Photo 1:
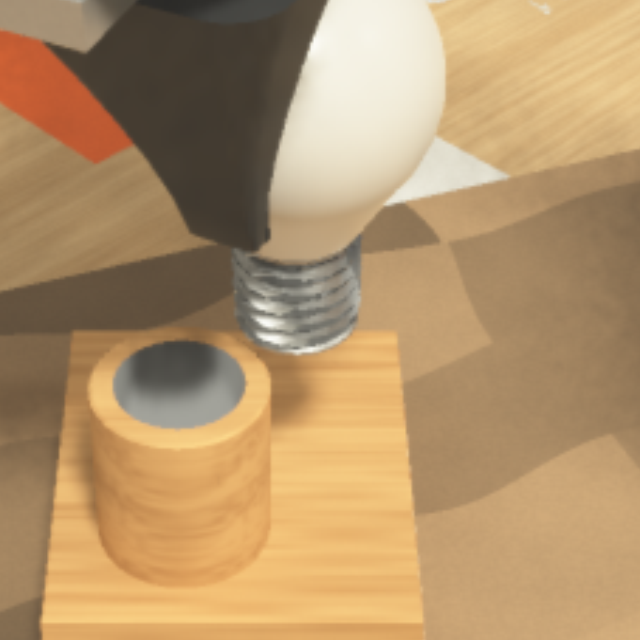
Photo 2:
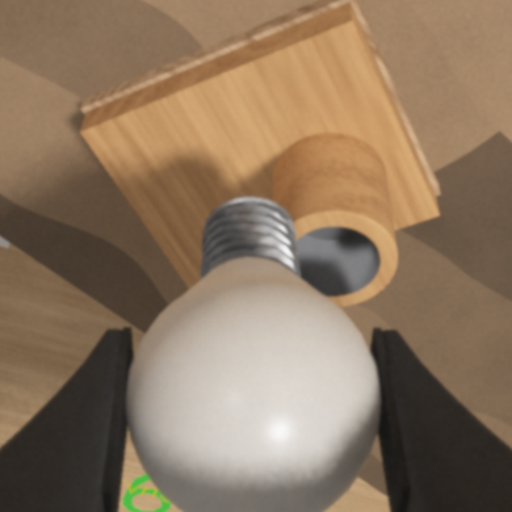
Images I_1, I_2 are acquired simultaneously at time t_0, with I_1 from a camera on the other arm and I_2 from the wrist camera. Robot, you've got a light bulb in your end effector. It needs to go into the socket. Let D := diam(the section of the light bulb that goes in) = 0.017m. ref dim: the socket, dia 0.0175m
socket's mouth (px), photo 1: [179, 383]
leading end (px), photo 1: [297, 315]
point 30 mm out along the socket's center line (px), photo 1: [172, 198]
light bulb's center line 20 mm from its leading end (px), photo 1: [295, 199]
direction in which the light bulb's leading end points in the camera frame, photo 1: [0.04, 0.74, 0.67]
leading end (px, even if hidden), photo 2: [249, 230]
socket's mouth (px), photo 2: [333, 262]
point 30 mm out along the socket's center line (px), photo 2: [340, 385]
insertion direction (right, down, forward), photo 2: [0.03, -0.61, 0.79]
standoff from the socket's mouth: 3.2 mm
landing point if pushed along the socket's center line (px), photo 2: [249, 219]
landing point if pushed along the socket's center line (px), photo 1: [297, 334]

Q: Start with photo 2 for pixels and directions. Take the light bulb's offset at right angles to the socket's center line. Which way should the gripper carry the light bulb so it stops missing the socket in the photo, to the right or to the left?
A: It should carry it to the right.

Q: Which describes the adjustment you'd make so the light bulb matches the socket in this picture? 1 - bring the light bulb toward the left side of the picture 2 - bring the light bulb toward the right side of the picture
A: 2

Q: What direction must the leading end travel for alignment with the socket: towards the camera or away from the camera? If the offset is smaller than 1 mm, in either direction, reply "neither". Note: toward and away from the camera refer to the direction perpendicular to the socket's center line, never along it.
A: away

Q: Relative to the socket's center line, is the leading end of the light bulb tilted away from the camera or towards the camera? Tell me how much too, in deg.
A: 0 degrees

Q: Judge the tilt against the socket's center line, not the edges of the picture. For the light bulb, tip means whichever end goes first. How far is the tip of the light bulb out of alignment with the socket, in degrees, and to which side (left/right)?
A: 3 degrees, left

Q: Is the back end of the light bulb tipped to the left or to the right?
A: right

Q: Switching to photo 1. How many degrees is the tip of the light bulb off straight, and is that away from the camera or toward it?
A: 3°, away from the camera

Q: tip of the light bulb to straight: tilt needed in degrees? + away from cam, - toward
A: -3°

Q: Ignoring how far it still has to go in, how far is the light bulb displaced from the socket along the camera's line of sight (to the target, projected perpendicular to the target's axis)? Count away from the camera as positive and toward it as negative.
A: +9.7 mm

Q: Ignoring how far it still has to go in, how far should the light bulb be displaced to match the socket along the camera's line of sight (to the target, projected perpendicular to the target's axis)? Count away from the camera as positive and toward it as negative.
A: -9.7 mm
